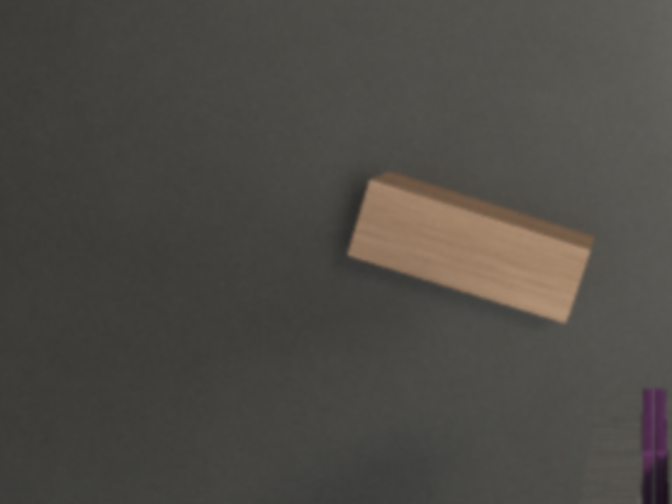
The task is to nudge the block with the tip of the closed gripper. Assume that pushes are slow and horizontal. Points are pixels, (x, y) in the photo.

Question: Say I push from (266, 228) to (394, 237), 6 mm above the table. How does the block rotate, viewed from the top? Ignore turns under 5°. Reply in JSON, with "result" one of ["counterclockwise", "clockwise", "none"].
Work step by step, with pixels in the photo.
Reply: In the photo, it goes mostly right.
The center of mass is at (476, 245).
The push's line passes through the center of mass.
Pushing right, through the center of mass, slides it with almost no turn.
Answer: {"result": "none"}
